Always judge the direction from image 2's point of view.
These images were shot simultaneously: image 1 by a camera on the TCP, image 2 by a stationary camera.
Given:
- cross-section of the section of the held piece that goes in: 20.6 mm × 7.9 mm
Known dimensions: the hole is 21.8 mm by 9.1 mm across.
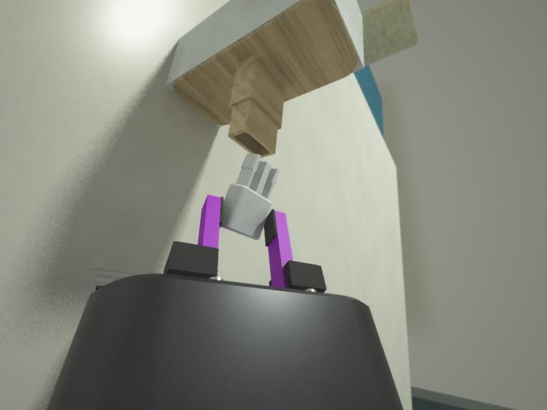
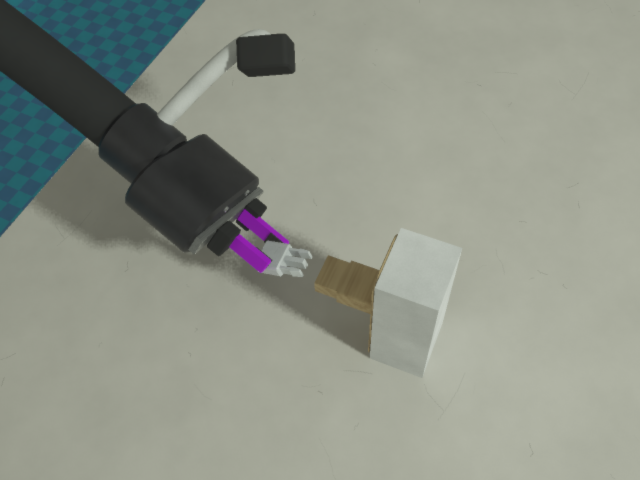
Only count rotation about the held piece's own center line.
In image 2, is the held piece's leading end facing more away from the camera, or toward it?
toward

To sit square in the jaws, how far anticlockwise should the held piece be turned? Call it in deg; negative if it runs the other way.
-30
